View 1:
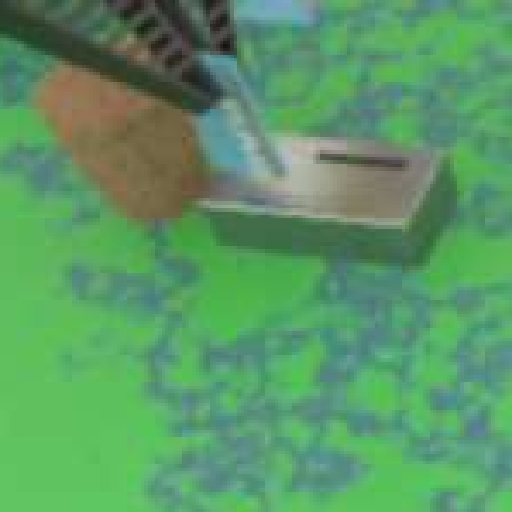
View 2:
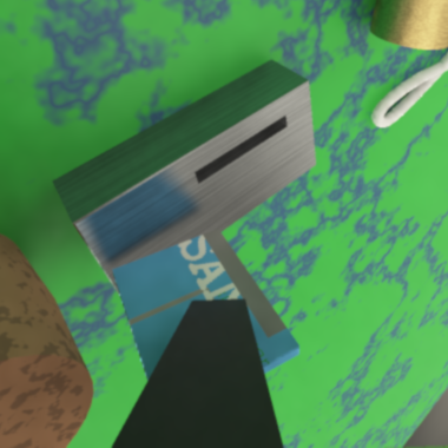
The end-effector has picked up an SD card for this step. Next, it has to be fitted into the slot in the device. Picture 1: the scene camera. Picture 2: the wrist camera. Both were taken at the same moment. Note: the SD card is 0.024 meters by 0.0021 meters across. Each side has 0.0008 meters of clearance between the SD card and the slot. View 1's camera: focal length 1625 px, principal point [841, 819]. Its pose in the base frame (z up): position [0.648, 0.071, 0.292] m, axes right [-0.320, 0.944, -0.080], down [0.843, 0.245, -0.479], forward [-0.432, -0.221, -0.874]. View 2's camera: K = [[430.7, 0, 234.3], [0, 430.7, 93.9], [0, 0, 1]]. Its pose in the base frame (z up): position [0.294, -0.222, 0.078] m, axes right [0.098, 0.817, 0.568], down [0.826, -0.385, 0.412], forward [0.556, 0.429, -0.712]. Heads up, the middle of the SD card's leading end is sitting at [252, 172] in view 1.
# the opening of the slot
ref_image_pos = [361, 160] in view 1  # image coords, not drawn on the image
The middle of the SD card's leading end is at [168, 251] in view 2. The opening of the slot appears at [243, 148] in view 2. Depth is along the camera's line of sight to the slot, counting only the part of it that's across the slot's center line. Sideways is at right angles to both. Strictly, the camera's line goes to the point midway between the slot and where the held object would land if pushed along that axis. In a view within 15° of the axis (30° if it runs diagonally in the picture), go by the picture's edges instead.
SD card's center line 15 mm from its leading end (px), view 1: [226, 118]
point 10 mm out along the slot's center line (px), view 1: [347, 128]
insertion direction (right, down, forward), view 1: [0.08, 0.48, 0.87]
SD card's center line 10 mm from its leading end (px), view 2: [185, 284]
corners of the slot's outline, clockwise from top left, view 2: [194, 172], [285, 114], [287, 126], [198, 183]
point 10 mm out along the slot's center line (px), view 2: [271, 171]
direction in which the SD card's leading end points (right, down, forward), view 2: [-0.46, -0.36, 0.81]
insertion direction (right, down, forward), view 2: [-0.57, -0.41, 0.71]
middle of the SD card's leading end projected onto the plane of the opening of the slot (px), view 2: [162, 242]
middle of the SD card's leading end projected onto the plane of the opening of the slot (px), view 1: [257, 181]
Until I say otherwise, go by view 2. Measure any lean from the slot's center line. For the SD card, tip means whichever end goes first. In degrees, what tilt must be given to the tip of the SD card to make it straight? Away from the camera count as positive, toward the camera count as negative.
-8.0°
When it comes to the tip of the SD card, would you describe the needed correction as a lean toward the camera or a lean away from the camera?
Toward
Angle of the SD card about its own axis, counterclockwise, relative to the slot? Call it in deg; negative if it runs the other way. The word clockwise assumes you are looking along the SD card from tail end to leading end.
-12.9
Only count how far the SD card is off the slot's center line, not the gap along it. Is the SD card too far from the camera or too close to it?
Too far from the camera, by 4.4 mm.
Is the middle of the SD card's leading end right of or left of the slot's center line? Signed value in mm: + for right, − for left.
-27.1
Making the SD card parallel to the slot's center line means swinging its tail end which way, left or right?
right
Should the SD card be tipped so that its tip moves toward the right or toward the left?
Its tip should move toward the left.
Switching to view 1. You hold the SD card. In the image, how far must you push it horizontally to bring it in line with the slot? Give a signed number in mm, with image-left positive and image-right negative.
-26.7 mm
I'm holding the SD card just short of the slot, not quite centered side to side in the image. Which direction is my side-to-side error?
Leftward.
